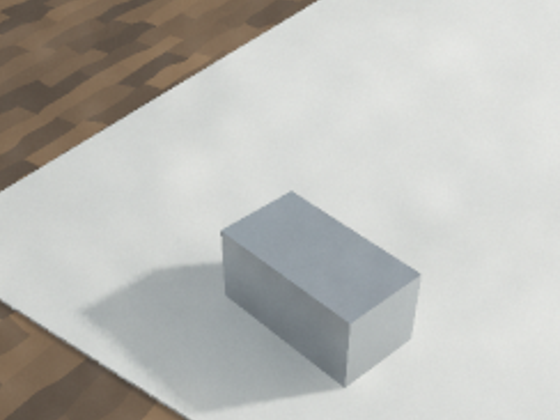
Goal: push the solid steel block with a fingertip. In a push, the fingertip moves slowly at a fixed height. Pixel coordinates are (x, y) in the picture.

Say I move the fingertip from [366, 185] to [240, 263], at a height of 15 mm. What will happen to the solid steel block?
It slides, and turns counterclockwise by about 50° (seen from above).
